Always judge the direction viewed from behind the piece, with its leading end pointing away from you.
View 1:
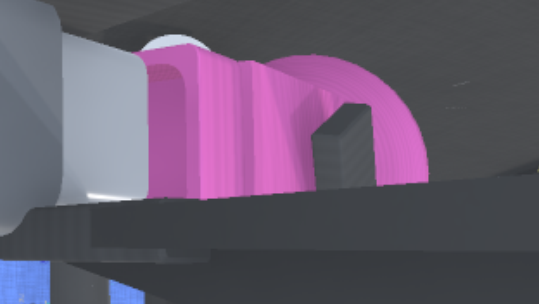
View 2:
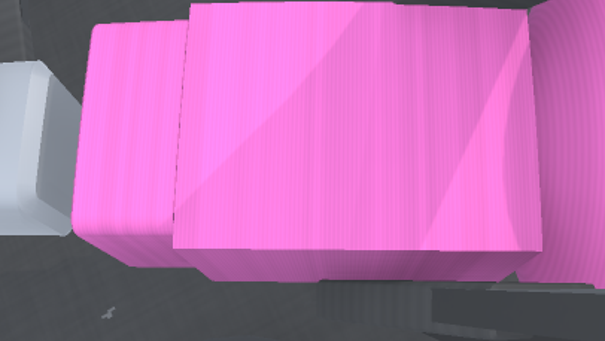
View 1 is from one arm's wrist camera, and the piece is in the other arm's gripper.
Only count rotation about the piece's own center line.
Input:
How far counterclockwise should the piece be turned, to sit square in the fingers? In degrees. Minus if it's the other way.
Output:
8.6
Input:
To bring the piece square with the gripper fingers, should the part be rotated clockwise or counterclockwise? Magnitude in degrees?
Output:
8.6° counterclockwise
